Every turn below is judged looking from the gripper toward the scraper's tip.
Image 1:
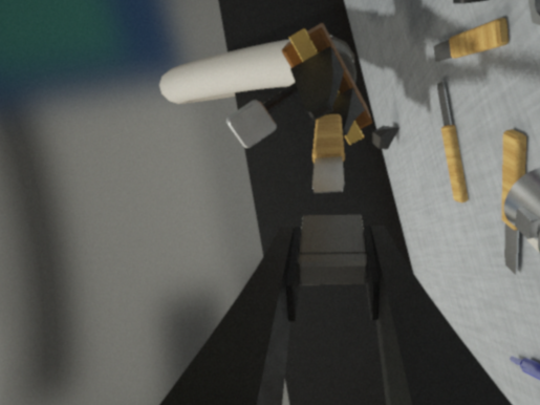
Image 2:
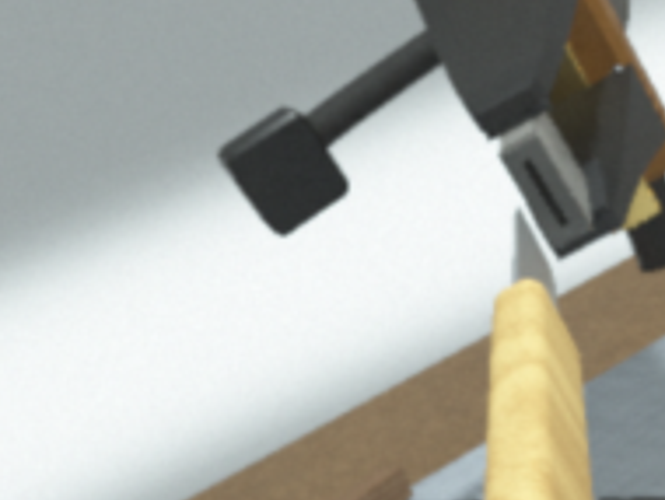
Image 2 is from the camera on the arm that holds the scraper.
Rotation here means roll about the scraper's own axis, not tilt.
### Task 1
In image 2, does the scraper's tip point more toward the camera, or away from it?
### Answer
away

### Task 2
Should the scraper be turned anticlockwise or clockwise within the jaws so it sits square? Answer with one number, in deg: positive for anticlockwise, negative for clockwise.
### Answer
-25
